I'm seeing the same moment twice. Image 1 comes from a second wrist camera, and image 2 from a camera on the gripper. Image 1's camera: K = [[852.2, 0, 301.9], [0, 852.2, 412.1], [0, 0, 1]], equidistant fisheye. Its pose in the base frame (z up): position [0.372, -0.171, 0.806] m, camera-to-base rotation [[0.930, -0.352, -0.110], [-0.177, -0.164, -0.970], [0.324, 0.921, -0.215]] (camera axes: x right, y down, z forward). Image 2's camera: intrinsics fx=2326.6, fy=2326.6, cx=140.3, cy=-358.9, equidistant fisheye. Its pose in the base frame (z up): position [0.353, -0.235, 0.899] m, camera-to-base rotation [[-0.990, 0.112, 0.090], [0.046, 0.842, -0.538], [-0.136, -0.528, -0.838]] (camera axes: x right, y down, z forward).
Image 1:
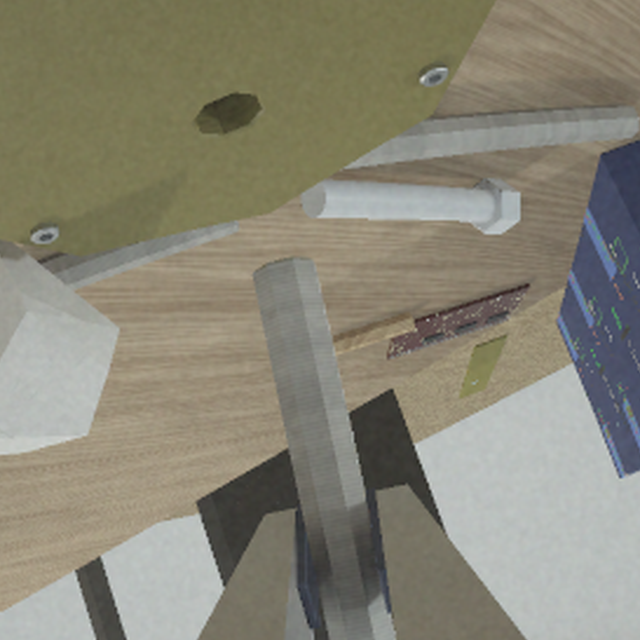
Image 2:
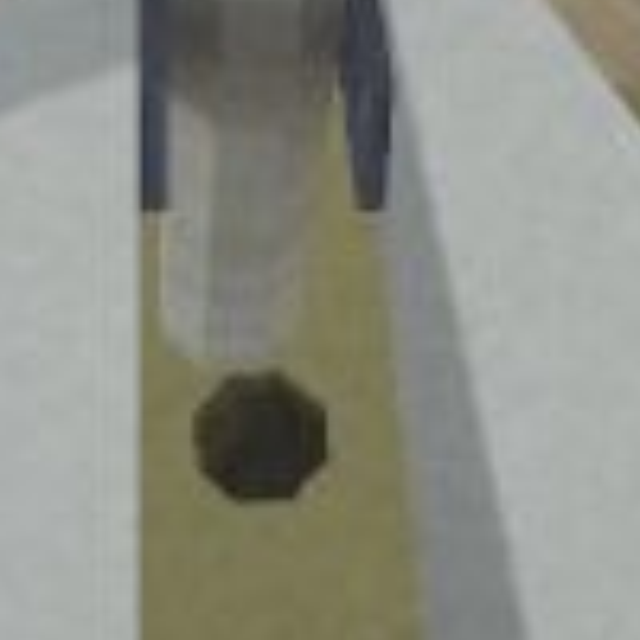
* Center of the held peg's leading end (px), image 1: [283, 265]
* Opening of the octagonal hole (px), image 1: [229, 116]
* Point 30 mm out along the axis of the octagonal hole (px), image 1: [299, 308]
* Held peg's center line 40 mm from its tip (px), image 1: [348, 570]
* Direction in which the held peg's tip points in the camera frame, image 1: [-0.21, -0.97, 0.09]
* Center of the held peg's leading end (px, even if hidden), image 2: [227, 309]
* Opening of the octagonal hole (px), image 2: [259, 436]
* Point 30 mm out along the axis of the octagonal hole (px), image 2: [212, 322]
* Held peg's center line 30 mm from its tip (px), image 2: [247, 75]
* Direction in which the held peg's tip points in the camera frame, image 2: [0.00, 0.63, 0.78]
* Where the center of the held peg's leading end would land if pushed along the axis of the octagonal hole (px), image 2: [261, 397]
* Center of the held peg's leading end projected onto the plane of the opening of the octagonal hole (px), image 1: [232, 126]
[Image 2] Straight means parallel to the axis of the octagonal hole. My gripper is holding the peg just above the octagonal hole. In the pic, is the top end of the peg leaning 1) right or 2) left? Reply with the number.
1
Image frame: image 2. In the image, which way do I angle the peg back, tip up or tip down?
Tip up
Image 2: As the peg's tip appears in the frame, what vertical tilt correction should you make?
Tip tilted up
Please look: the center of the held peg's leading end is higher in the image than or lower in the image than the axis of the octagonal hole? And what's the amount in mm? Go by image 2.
Higher, 3 mm
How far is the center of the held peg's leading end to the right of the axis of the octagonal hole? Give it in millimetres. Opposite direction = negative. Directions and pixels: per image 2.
0
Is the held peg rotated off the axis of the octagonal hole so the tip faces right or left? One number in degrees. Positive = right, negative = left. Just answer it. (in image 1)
7.6
